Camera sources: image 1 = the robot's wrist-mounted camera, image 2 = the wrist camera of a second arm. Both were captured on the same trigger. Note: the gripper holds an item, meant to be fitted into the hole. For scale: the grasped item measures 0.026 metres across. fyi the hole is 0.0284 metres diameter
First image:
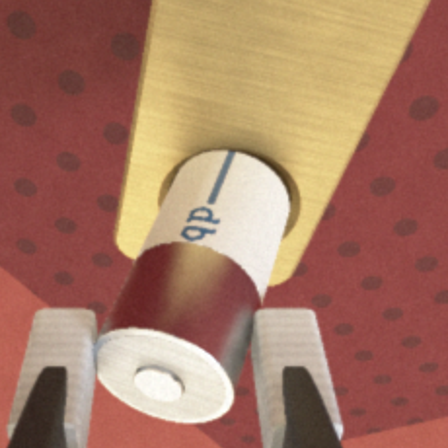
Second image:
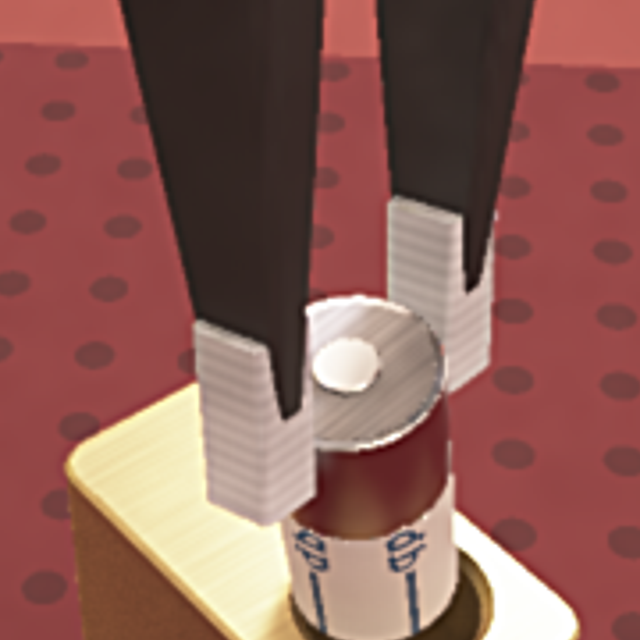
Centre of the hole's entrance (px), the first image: (228, 207)
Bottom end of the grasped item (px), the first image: (230, 200)
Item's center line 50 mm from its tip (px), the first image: (160, 380)
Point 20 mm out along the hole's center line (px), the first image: (224, 270)
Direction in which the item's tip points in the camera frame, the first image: [0.30, -0.74, 0.61]
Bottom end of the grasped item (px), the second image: (373, 574)
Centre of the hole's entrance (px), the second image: (392, 598)
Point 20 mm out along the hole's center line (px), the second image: (401, 510)
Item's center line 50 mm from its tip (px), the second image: (347, 370)
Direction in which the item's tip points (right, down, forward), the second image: [0.17, 0.50, 0.85]
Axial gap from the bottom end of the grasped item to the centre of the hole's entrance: 0.0025 m
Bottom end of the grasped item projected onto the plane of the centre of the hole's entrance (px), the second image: (372, 584)
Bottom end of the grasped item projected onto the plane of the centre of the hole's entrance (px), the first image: (231, 193)
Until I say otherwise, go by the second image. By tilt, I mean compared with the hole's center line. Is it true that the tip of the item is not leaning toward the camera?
Yes
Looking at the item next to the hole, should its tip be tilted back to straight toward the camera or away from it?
Its tip should be tilted back toward the camera.
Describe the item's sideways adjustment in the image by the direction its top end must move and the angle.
Right, 7°
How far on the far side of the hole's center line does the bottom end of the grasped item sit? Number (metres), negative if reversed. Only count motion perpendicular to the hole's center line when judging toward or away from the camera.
0.0025
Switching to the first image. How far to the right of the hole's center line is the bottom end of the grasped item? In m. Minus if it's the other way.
0.0003
